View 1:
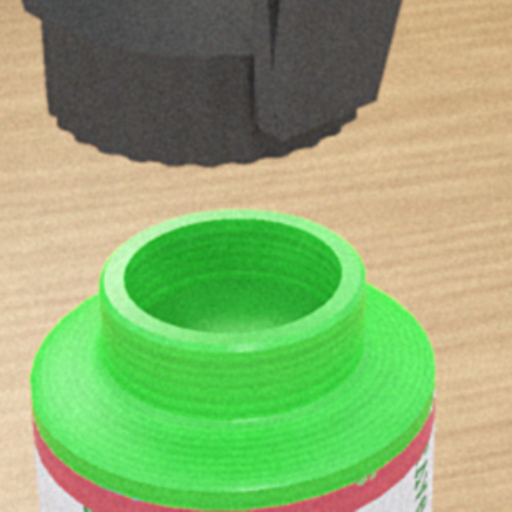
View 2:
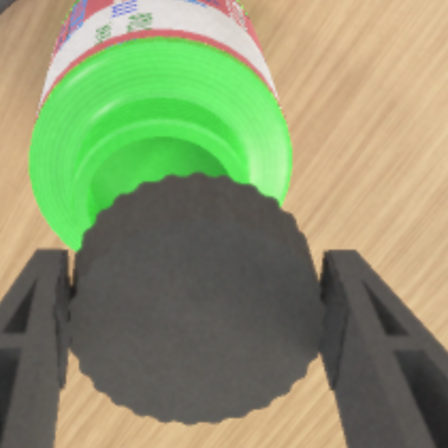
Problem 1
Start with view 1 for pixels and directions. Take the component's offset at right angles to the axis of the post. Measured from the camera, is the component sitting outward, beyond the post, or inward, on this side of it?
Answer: Outward
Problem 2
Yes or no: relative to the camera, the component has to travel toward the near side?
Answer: Yes
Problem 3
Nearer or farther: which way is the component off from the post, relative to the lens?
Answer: Farther
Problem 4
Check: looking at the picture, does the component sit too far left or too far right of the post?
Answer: Too far left
